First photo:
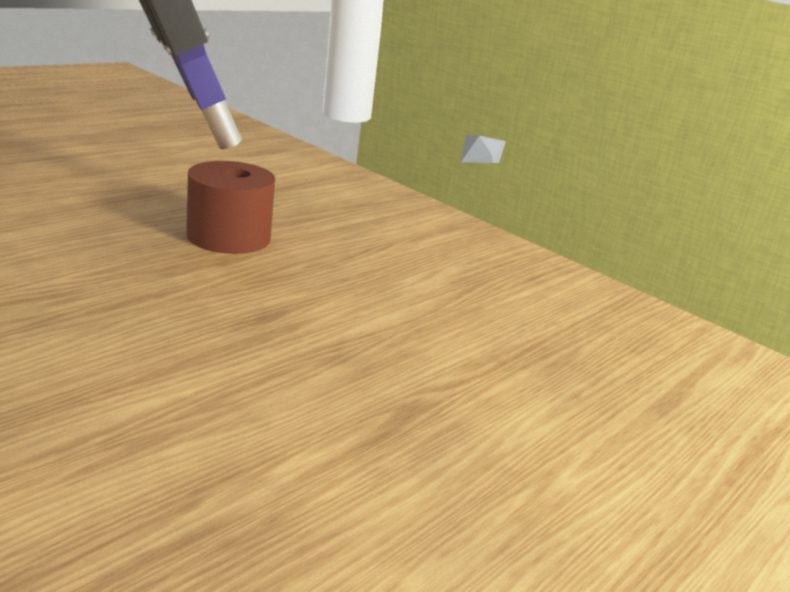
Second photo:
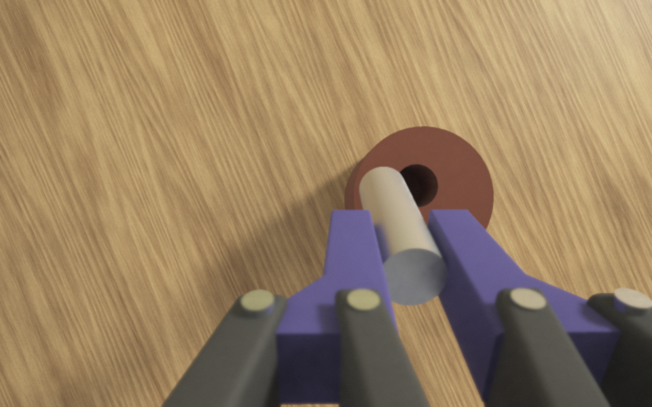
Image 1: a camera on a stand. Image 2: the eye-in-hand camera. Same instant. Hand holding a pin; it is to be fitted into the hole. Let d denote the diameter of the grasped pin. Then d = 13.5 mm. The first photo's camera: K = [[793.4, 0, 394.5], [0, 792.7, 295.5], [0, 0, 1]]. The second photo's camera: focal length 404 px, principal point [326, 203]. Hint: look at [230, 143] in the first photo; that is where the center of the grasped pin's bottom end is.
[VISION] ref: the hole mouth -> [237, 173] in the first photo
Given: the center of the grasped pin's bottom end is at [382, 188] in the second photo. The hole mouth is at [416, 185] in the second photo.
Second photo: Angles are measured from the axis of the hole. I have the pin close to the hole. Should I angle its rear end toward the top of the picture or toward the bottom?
Top
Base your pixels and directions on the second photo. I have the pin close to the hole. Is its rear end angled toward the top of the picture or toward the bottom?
Bottom
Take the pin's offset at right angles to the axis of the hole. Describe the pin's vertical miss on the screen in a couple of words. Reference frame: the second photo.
Too far down
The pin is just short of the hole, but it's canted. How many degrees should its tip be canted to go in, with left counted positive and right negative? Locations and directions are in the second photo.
+2°
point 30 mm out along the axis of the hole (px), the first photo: [240, 119]
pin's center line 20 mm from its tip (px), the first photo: [215, 110]
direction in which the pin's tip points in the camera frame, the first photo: [0.29, 0.78, 0.56]
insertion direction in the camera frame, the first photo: [-0.14, 0.88, 0.45]
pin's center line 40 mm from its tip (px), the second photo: [408, 264]
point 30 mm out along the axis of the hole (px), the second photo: [447, 178]
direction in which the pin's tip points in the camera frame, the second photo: [-0.01, -0.42, 0.91]
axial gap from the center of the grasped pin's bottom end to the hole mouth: 12.4 mm
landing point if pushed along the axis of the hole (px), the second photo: [375, 190]
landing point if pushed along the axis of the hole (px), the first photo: [229, 164]
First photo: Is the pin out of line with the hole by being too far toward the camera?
No
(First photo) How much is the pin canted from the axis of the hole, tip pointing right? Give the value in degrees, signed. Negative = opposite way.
26
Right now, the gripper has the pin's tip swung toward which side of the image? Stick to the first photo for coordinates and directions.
Right
